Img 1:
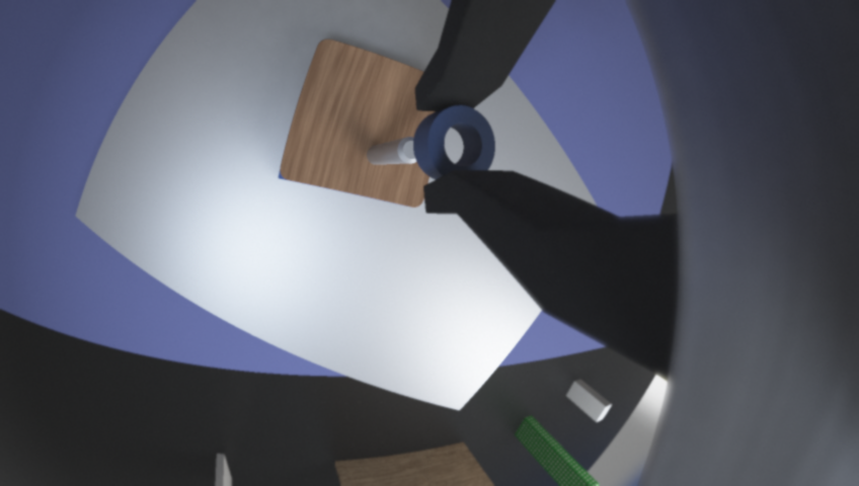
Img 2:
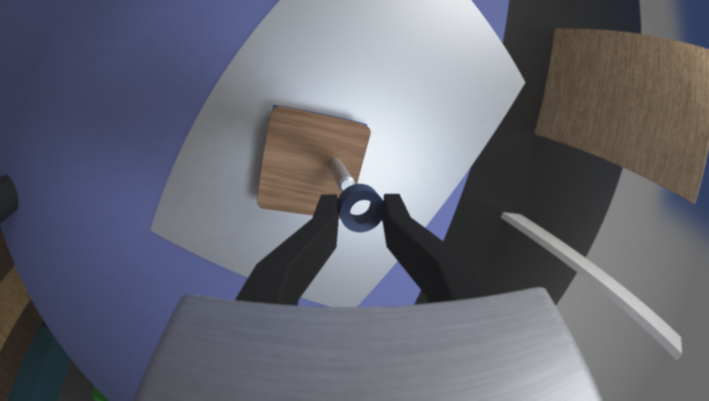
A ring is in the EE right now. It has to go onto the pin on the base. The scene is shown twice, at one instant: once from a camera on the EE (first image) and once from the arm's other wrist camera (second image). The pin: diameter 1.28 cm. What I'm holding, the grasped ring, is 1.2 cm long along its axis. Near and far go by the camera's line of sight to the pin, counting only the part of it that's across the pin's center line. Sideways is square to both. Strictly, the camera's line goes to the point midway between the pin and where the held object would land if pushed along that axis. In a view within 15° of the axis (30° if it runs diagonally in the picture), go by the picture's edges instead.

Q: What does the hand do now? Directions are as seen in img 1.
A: It's lined up and straight, so slide it straight on.
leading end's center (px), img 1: (446, 146)
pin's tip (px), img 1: (411, 149)
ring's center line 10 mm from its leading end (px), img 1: (460, 144)
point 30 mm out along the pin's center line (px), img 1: (442, 146)
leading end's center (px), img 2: (358, 203)
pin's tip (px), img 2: (347, 185)
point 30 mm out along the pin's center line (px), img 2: (356, 202)
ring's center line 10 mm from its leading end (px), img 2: (362, 210)
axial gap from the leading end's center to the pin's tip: 32.9 mm
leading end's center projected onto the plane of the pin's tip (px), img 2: (347, 185)
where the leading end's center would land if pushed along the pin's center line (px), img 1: (412, 150)
